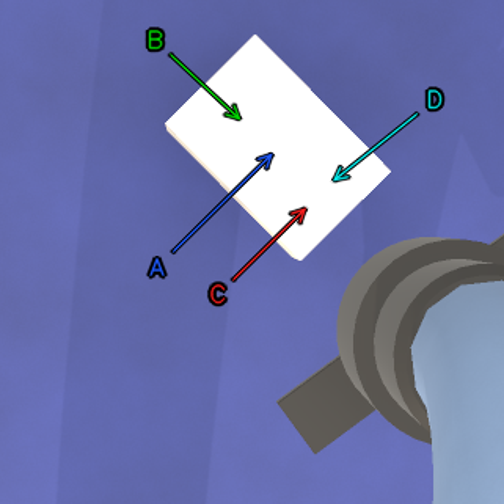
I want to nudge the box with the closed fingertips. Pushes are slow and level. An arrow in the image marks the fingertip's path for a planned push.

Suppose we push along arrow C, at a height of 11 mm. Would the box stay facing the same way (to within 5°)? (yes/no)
no
